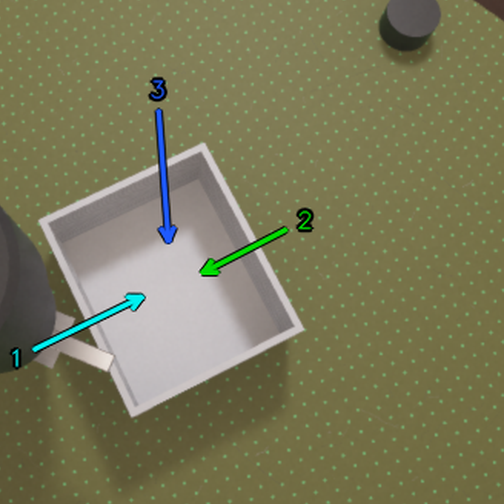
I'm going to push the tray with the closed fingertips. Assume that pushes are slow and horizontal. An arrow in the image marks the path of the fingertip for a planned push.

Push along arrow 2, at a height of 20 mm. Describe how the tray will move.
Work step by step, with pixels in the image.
The push goes from (285, 230) to (203, 272).
In the image, it goes mostly left.
The center of mass is at (169, 284).
The push's line passes through the center of mass.
Pushing left, through the center of mass, slides it with almost no turn.
Answer: It slides along with almost no turn.
